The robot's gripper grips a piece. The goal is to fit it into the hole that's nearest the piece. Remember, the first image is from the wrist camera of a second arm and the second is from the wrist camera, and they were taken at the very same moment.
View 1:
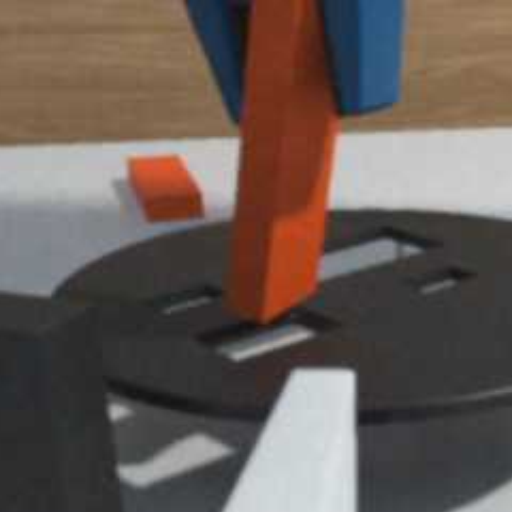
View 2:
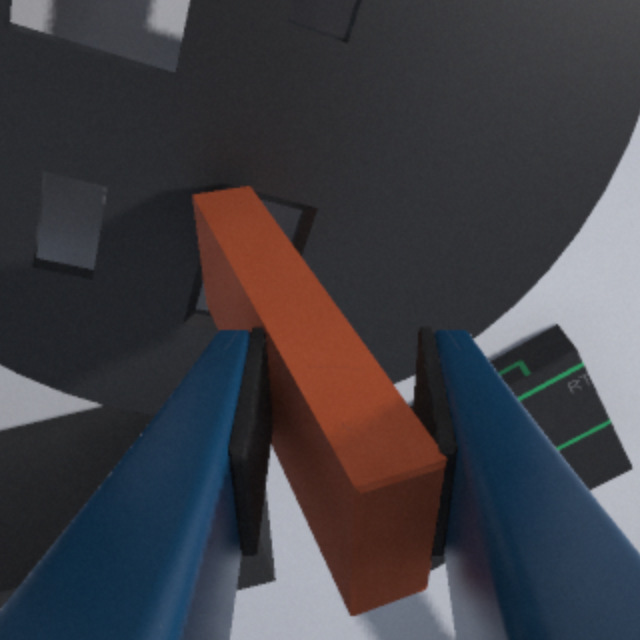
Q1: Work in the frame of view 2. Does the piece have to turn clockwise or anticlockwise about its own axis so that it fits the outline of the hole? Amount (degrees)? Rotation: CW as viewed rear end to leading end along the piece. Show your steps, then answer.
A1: Across its leading end, its midline runs from (202, 251) to (250, 242)
Matched to the hole, that would run from (202, 243) to (250, 249)
So it's rolled about 19° anticlockwise
=> 19° clockwise
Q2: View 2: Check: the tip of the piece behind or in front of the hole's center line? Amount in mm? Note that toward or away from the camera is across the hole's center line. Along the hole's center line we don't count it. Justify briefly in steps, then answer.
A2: View 2: leading end at (226, 246), hole at (248, 268)
View 1: leading end at (271, 300), hole at (267, 330)
Let g be the gap along the axis, d the offset away from view 2's camera, and s the offset to the right in view 2
s ≈ -3.7 mm
In view 2 it looks -4.4 mm out along the axis: 0.47 g + 0.88 d + 0.02 s = -4.4
In view 1 it looks 7.0 mm out along the axis: 0.94 g - 0.28 d - 0.2 s = 7.0
Solving: g = 4.5 mm, d = -7.3 mm
=> 7.3 mm in front
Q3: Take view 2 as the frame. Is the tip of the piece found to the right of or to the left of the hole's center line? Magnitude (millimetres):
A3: 3.7 mm left
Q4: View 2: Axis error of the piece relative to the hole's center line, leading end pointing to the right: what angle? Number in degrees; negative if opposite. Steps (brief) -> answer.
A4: Leading end at (226, 246)
50 mm back along its center line: (322, 415)
If it were straight, that would be at (238, 420)
The difference has a component of 85.1 px to the right
At about 7.57 px/mm, that's 85.1 / 7.57 = 11.2 mm
Its rear end leans asin(11.2 / 50) = 13° that way, so its leading end points to the left
=> -13
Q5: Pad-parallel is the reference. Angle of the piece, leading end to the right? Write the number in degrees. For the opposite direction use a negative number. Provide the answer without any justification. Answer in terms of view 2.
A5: -22
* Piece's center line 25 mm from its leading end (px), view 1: (282, 202)
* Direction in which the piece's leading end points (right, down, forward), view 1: [-0.17, 0.79, 0.59]
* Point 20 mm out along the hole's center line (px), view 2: (254, 322)
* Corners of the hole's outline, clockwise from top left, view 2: (227, 194), (305, 214), (266, 332), (194, 318)
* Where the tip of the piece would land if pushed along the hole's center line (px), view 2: (225, 236)
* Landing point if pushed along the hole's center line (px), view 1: (272, 318)
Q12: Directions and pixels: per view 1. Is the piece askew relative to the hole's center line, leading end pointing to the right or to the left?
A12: Left
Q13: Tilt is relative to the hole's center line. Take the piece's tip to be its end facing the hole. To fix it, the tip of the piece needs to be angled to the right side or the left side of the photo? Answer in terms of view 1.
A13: It needs to be angled to the right side.
